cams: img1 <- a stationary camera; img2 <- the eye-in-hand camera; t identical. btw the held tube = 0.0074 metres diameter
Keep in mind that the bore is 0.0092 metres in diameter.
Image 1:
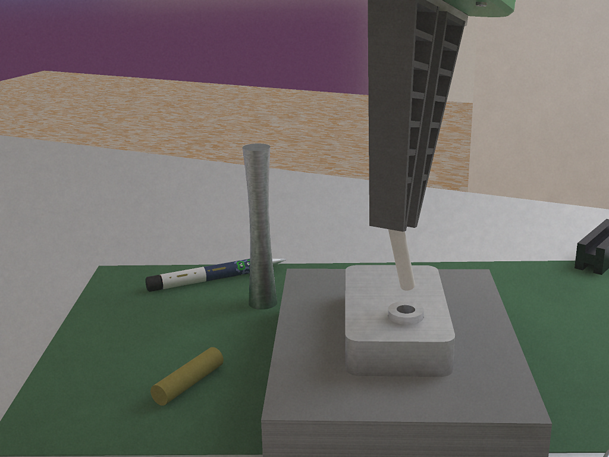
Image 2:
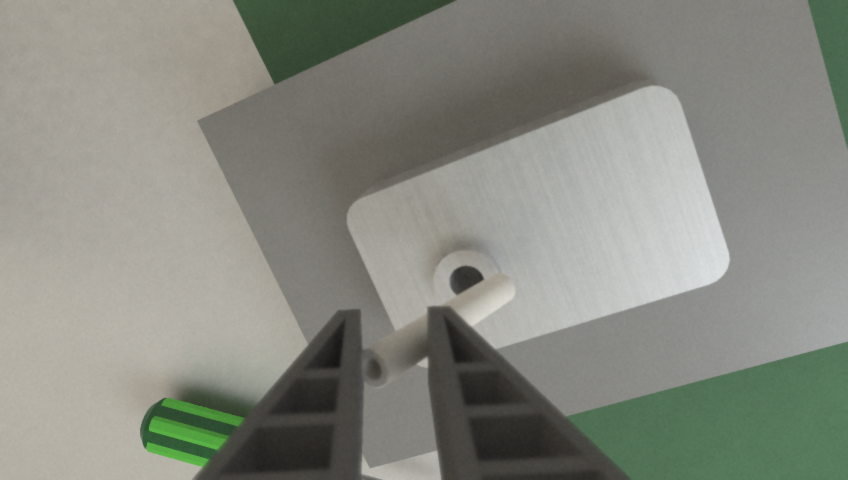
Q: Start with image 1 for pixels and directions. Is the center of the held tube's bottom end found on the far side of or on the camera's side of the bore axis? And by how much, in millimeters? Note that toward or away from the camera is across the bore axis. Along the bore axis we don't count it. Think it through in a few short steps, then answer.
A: Image 1: tip at (407, 285), bore at (405, 309)
Image 2: tip at (501, 287), bore at (466, 282)
Let g be the gap along the axis, d the offset away from image 1's camera, and s the offset to the right in image 1
s ≈ 0.5 mm
In image 1 it looks 12.0 mm out along the axis: 0.89 g + 0.45 d = 12.0
In image 2 it looks 8.3 mm across the axis (right is positive): 0.84 d + 0.54 s = 8.3
Solving: g = 8.6 mm, d = 9.6 mm
Final answer: 9.6 mm to the far side
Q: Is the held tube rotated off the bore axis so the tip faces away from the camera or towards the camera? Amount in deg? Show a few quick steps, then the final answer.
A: If it were straight, the held tube would be seen about 65° from end-on
It's seen about 44° from end-on
Its back end leans 65 - 44 = 21° towards the camera, so its tip points away from the camera
Final answer: 21° away
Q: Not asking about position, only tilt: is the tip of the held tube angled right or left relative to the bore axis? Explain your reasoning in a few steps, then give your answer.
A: Tip at (407, 285)
30 mm back along its center line: (398, 242)
If it were straight, that would be at (409, 229)
The difference has a component of 10.0 px left
At about 2.09 px/mm, that's 10.0 / 2.09 = 4.8 mm
Its back end leans asin(4.8 / 30) = 9° that way, so its tip points right
Final answer: right
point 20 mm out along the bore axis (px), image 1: (407, 272)
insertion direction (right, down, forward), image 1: [0.02, 0.93, 0.36]
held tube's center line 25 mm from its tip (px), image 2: (448, 320)
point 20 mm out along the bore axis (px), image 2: (457, 313)
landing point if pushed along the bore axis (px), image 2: (503, 275)
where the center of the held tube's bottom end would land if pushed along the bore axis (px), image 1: (407, 300)
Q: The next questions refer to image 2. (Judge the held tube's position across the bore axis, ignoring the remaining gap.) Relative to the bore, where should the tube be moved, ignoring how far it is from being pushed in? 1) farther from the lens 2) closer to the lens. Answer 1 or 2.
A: 1
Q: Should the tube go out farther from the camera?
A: Yes
